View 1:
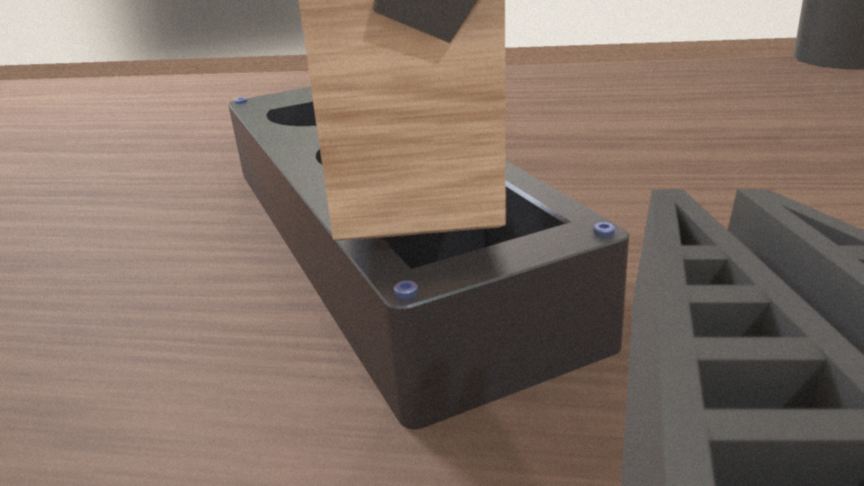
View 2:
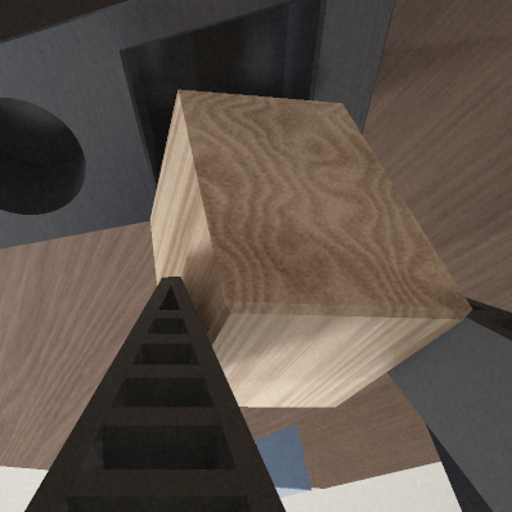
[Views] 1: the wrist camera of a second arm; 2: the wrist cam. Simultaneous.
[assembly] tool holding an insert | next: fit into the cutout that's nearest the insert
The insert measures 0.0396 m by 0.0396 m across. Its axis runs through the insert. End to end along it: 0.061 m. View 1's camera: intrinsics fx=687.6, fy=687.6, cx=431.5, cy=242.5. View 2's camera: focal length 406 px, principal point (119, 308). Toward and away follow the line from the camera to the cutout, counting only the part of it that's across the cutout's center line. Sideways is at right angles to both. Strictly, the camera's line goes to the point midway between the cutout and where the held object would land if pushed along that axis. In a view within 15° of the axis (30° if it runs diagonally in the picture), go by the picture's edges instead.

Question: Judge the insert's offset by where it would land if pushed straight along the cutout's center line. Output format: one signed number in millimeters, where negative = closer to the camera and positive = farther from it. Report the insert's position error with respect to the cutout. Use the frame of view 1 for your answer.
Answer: -5.4
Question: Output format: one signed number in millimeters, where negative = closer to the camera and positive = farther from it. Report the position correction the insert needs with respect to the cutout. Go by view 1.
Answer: 5.4
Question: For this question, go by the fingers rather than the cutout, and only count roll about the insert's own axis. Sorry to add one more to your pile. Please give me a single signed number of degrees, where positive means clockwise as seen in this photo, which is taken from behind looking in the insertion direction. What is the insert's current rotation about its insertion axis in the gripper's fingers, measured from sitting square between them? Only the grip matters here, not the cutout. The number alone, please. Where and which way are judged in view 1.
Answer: 6
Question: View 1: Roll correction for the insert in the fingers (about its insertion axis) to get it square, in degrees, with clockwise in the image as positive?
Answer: -6°
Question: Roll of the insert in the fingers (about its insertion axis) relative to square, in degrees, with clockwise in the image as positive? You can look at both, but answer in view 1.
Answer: 6°
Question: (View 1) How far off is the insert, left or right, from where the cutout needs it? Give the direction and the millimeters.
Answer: 9.7 mm left
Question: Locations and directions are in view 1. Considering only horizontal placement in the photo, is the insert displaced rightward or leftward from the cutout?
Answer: It's displaced leftward.
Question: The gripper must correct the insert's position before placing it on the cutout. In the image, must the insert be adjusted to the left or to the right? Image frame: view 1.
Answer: To the right
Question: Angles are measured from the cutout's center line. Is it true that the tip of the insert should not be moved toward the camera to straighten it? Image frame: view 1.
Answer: No
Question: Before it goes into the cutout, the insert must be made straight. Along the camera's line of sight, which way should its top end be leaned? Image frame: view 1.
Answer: Away from the camera
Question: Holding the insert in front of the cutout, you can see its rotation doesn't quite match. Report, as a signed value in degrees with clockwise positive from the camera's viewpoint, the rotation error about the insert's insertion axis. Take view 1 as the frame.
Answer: +21 degrees
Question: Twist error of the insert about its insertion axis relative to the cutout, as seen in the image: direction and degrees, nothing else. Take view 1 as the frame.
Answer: clockwise 21°
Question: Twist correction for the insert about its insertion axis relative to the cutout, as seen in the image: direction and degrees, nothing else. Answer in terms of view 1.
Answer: counterclockwise 21°
